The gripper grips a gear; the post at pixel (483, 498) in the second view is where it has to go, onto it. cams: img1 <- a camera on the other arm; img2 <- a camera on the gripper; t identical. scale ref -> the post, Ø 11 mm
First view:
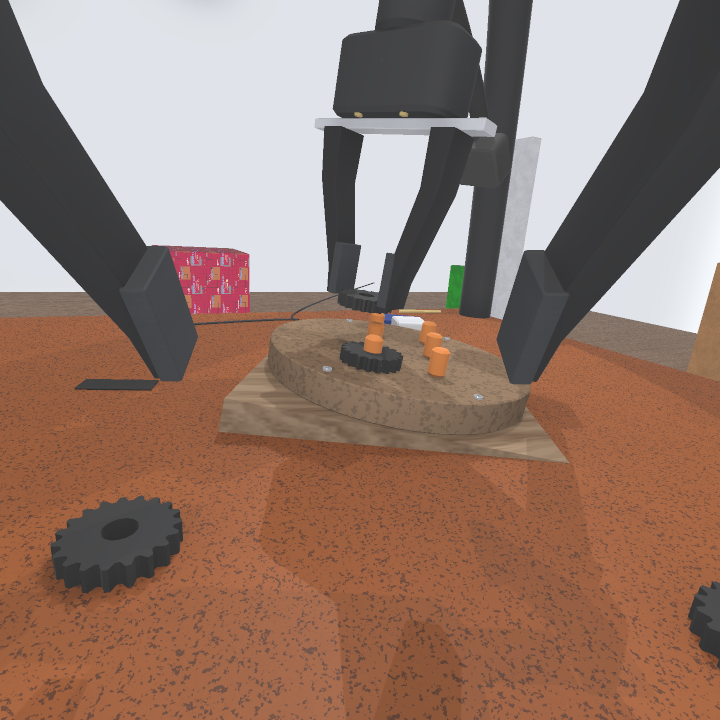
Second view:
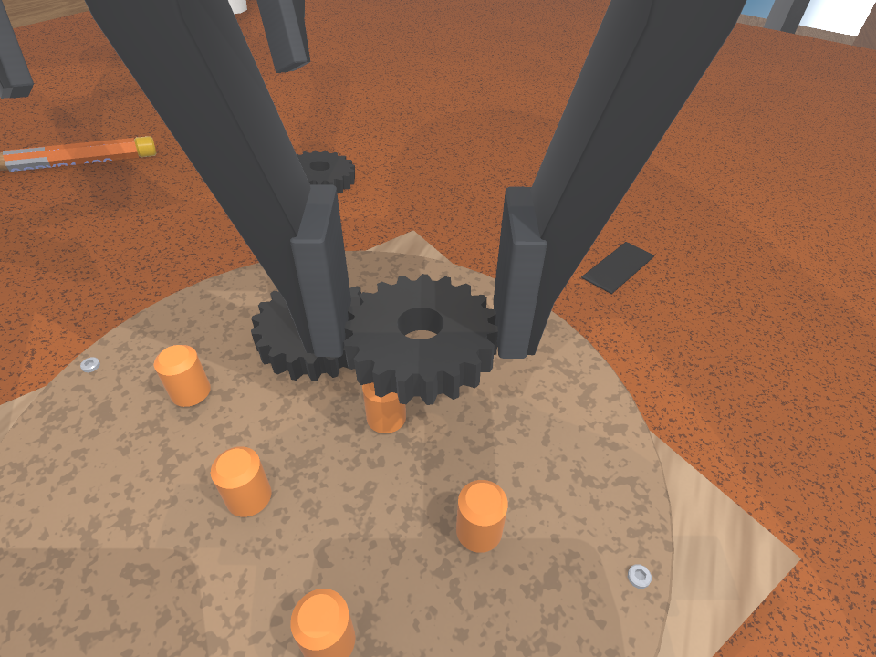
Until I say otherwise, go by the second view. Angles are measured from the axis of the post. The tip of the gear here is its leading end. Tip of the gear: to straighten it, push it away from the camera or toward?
Away
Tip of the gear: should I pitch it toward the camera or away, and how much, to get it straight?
Away, 2°
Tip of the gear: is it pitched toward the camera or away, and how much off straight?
Toward, 2°
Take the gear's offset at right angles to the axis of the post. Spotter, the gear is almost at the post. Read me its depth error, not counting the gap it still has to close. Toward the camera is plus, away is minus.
-36 mm
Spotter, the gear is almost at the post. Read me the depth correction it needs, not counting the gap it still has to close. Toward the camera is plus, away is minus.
+36 mm
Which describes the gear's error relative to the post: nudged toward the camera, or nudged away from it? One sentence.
It's nudged away from the camera.
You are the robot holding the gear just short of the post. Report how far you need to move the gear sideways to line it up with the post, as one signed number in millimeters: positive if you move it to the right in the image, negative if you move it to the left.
+16 mm
